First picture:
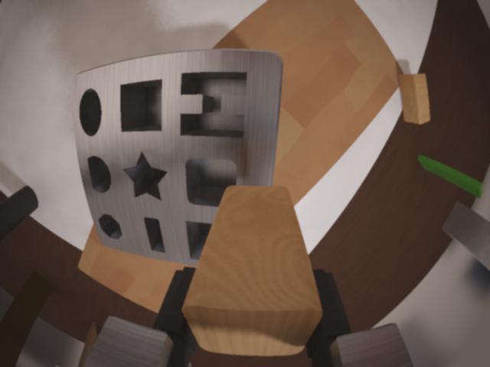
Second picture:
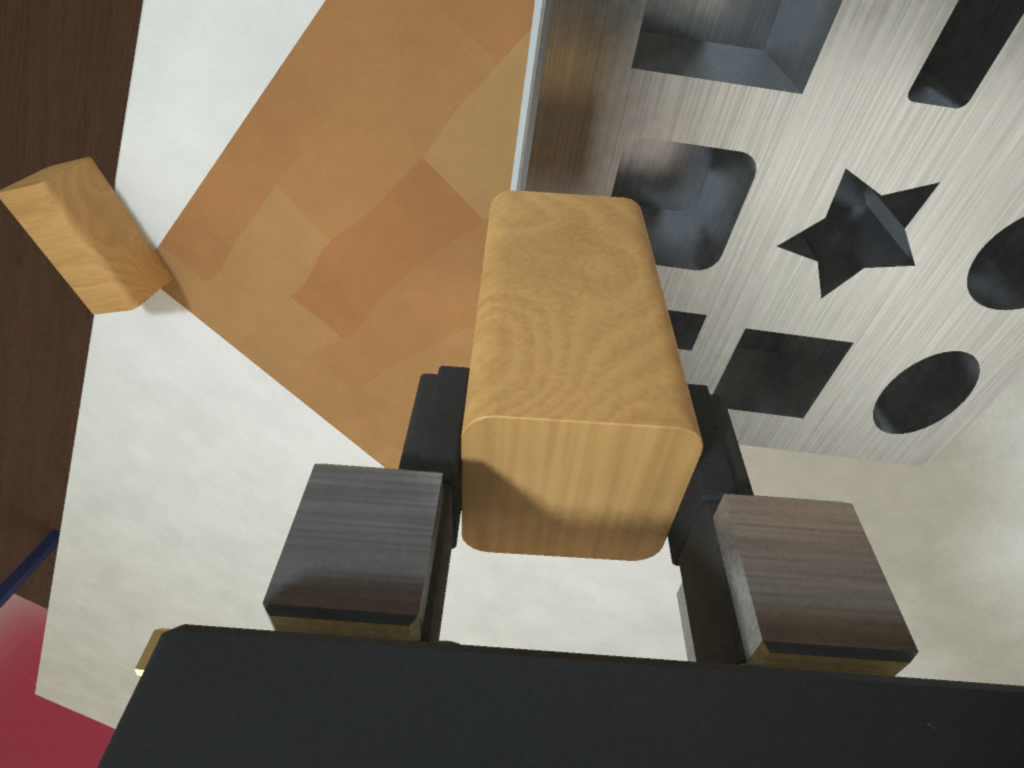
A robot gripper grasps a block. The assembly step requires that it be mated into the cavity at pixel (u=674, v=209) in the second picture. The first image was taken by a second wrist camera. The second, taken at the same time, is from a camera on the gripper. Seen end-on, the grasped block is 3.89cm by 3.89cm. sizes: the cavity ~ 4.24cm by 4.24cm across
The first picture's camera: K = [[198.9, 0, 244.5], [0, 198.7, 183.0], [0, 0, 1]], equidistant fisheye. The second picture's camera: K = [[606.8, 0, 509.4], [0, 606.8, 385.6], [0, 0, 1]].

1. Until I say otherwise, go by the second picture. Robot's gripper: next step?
Roll the block 4° clockwise, as seen from its tail end. Shift the block 35.0 mm right and 15.1 mm away from the camera. Then guide it straight in.
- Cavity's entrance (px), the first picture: [210, 183]
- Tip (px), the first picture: [256, 214]
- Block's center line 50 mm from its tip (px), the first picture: [254, 276]
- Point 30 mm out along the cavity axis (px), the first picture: [201, 200]
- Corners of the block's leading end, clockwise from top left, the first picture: [224, 185], [290, 186], [285, 239], [227, 237]
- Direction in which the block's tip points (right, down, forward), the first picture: [0.07, -0.38, 0.92]
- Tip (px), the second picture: [559, 261]
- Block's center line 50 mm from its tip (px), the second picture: [566, 387]
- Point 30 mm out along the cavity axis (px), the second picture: [689, 258]
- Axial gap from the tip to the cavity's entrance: 41.9 mm
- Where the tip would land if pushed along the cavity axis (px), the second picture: [558, 191]
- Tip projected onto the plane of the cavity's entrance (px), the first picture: [256, 187]
